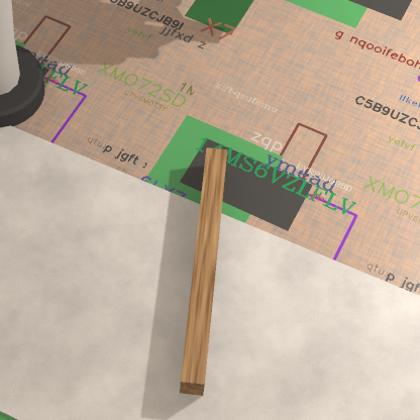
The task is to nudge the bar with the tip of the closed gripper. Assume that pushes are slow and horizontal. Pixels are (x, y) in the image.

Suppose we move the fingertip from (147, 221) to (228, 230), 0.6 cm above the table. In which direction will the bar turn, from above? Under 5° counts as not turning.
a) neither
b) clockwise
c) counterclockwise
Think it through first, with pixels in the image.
In the image, it goes mostly right.
The center of mass is at (204, 264).
The push's line passes above the center of mass.
Pushing right, above the center of mass, turns it clockwise.
Answer: b
